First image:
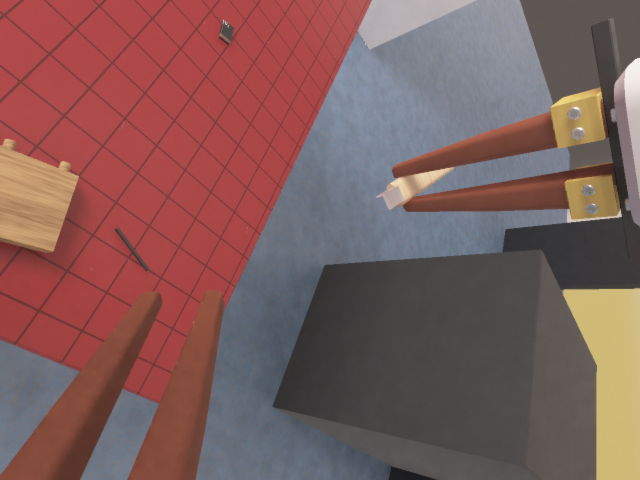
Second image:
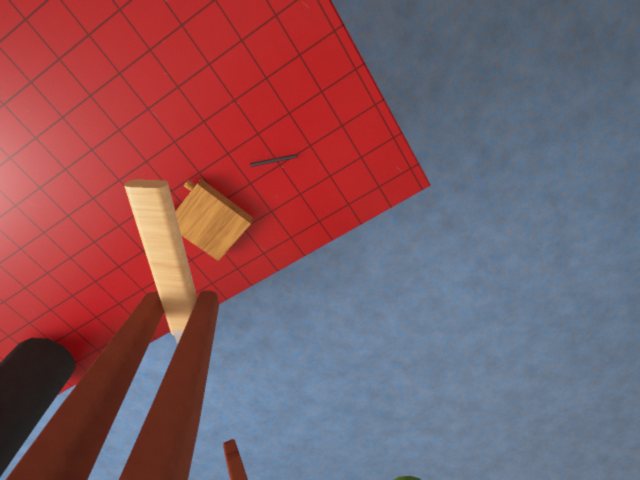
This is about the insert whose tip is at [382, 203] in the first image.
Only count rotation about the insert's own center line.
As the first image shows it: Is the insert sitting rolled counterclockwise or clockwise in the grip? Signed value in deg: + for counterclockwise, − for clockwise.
8

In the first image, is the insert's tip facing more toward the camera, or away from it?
Toward
